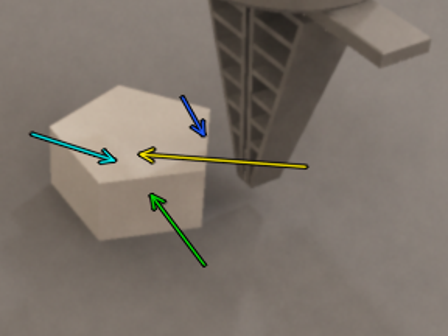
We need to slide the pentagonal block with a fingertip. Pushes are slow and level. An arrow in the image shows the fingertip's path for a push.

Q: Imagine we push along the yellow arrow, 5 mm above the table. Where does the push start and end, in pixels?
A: From (305, 166) to (140, 154)

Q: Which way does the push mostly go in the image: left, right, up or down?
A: left

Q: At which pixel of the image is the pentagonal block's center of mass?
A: (135, 161)

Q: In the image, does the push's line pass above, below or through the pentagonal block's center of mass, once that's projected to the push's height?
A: Above it

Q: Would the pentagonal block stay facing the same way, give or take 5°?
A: No
